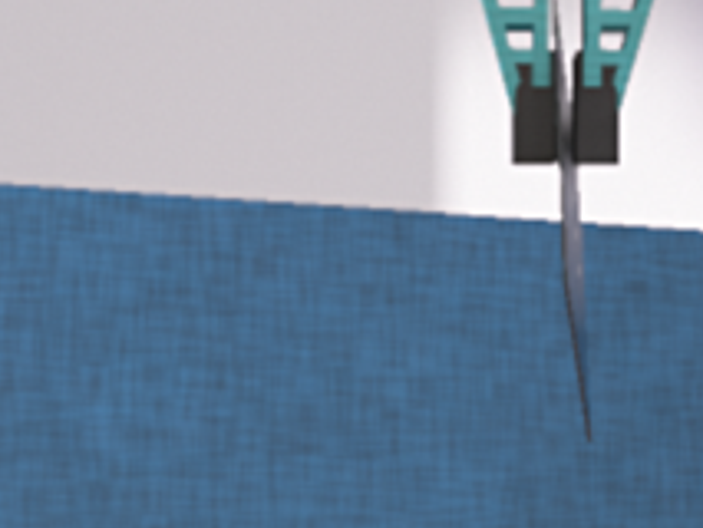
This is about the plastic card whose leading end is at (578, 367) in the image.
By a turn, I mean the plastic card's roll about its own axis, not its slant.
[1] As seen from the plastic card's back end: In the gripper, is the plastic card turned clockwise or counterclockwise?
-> clockwise

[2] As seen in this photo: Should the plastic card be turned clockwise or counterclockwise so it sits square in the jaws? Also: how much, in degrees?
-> clockwise, 8°

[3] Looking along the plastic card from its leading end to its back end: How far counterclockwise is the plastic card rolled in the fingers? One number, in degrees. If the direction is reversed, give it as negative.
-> 8
